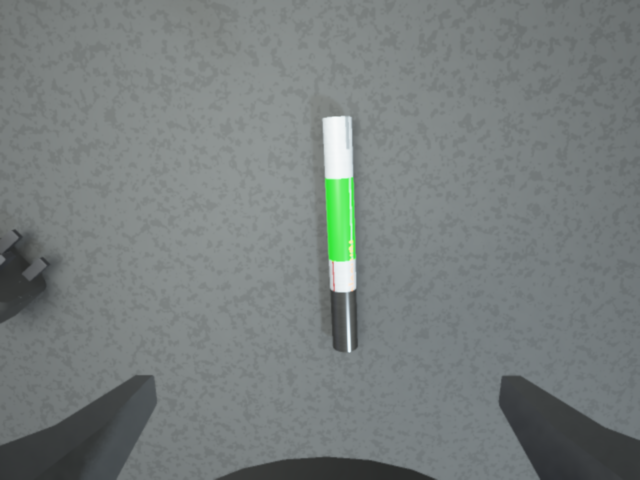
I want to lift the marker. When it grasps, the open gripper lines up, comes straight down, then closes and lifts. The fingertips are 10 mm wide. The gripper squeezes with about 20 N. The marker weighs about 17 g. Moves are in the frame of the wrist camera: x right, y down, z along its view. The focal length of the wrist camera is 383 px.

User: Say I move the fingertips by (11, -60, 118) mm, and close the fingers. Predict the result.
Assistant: It's held firmly, and lifts cleanly.

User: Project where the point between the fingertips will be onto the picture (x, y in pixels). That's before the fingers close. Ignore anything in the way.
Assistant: (341, 208)

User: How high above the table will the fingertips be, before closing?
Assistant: 7 mm

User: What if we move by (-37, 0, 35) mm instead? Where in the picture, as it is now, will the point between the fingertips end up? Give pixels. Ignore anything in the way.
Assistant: (225, 352)

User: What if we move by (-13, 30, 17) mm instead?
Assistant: (286, 461)

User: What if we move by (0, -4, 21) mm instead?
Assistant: (325, 353)

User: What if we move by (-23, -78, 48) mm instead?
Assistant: (268, 152)

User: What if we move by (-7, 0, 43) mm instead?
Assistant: (307, 346)

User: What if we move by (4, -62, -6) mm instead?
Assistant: (342, 165)
